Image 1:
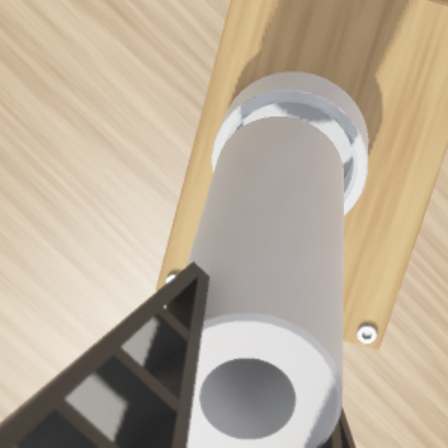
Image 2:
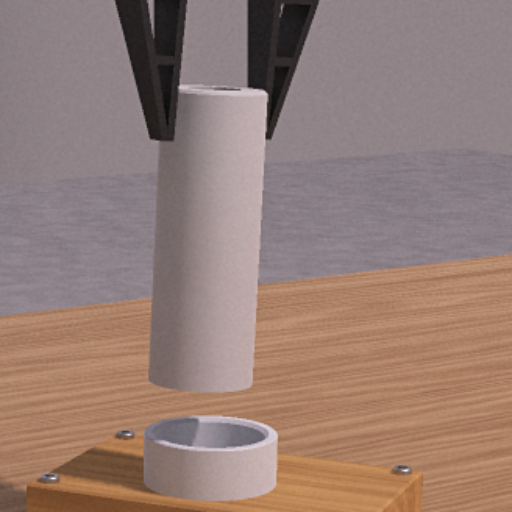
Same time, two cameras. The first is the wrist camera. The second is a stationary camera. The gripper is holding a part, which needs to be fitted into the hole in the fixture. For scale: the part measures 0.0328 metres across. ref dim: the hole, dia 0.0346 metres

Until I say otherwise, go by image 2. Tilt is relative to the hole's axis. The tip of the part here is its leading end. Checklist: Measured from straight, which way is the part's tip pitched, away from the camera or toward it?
The tip is pitched 2° toward the camera.
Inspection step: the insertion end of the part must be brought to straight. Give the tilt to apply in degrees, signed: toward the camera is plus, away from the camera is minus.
-2°
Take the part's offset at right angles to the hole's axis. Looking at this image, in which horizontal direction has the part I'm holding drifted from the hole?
To the left.
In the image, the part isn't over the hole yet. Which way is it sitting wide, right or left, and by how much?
Left, 3.6 mm
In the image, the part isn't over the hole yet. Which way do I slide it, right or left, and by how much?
Right, 3.6 mm
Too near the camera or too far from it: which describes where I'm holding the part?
Too near the camera.
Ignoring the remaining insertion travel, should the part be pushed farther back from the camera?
Yes.
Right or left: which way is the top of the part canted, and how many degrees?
Right, 2 degrees
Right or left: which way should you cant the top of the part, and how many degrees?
Left, 2 degrees
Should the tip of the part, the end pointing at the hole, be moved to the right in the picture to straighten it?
Yes
